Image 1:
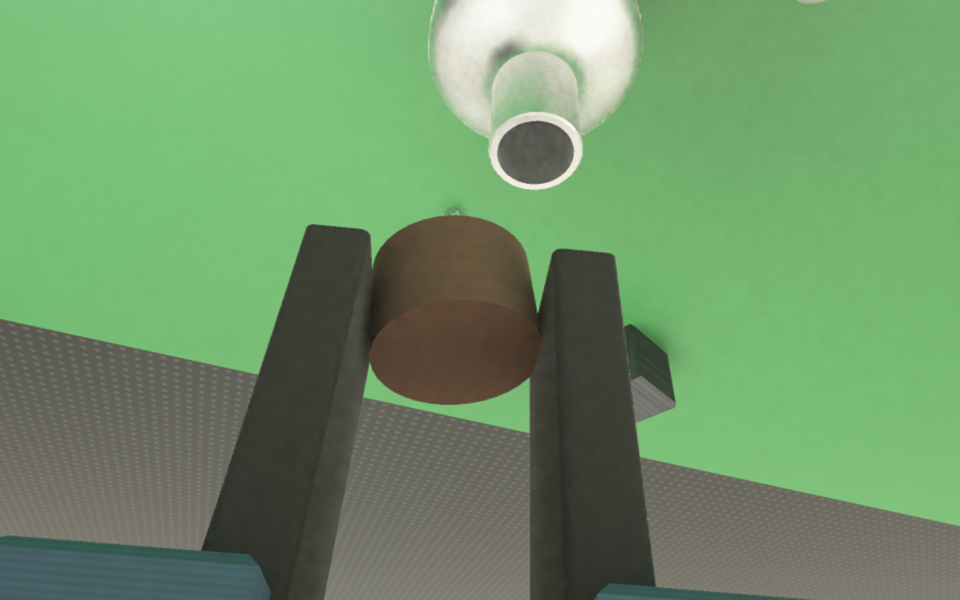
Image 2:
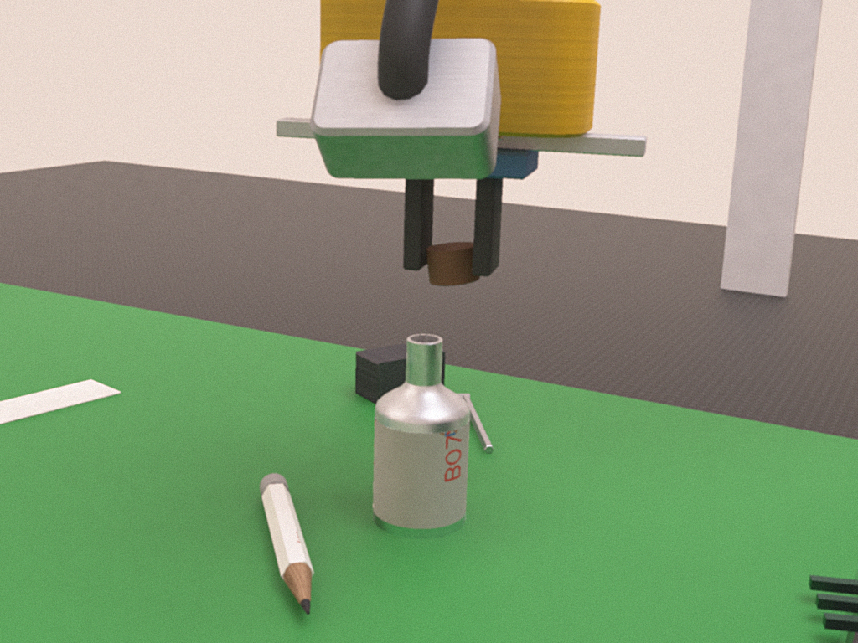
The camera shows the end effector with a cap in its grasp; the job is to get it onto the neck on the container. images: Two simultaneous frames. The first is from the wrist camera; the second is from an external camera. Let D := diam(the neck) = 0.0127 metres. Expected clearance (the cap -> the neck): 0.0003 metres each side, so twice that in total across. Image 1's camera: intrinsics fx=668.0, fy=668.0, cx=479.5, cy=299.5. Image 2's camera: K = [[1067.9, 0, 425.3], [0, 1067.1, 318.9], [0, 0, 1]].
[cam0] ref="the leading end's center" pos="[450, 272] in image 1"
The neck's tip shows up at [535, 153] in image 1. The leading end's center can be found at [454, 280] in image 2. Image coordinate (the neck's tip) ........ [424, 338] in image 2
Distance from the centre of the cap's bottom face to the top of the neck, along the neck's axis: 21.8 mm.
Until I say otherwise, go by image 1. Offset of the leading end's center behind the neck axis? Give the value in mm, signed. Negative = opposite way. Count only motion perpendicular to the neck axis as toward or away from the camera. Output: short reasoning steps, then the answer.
Image 1: leading end at [450, 272], neck at [535, 153]
Image 2: leading end at [454, 280], neck at [424, 338]
Let g be the gap along the axis, d the offset away from image 1's camera, and s the offset to the right in image 1
s ≈ -9.8 mm
In image 1 it looks 13.0 mm out along the axis: 0.59 g + 0.81 d + 0.07 s = 13.0
In image 2 it looks 20.8 mm out along the axis: 0.96 g + 0.27 d + 0.05 s = 20.8
Solving: g = 21.9 mm, d = 0.9 mm
=> 0.9
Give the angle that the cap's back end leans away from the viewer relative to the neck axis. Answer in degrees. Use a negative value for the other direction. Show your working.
Leading end at [450, 272]
10 mm back along its center line: [456, 340]
If it were straight, that would be at [443, 340]
The difference has a component of 0.2 px away from the viewer
At about 5.86 px/mm, that's 0.2 / 5.86 = 0.0 mm
Its back end leans asin(0.0 / 10) = 0° that way
=> 0
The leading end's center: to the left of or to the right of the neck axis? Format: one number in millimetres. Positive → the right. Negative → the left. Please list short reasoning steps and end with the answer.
Leading end at [450, 272], neck at [535, 153]
Gap along the axis ≈ 21.8 mm
Pushed straight on, it lands at [462, 157]
Its miss has a component of 72.2 px to the left
Scale that way ≈ 7.34 px/mm
Offset = 72.2 / 7.34 = 9.8 mm
=> -9.8
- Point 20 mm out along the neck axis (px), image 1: [536, 258]
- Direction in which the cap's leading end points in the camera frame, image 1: [-0.08, -0.75, 0.66]
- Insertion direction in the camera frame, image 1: [0.05, -0.75, 0.66]
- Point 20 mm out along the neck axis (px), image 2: [426, 284]
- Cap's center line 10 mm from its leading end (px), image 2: [452, 252]
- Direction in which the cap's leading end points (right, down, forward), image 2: [0.10, 0.97, 0.23]
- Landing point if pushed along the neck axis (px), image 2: [452, 340]
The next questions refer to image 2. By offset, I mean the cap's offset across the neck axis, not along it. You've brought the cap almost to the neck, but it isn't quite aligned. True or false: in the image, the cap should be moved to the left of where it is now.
True
